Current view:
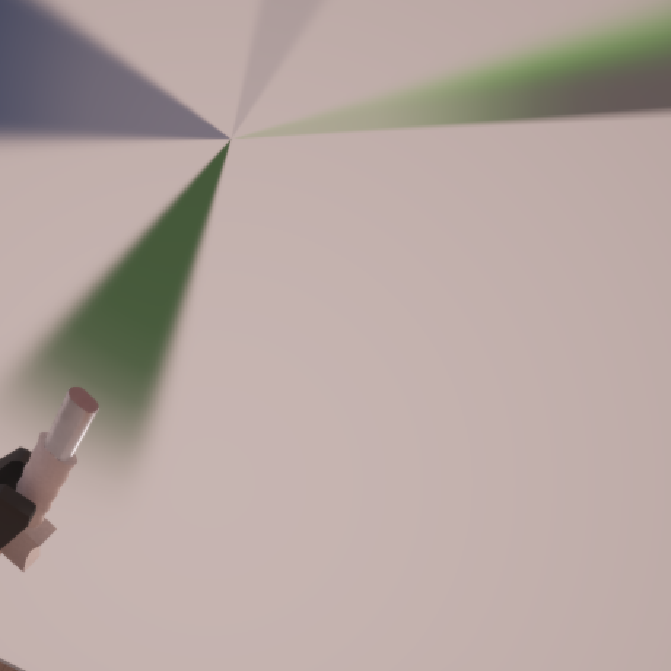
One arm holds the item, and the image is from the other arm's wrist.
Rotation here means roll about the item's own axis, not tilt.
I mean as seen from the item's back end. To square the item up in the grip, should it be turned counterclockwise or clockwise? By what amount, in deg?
Clockwise, 16°
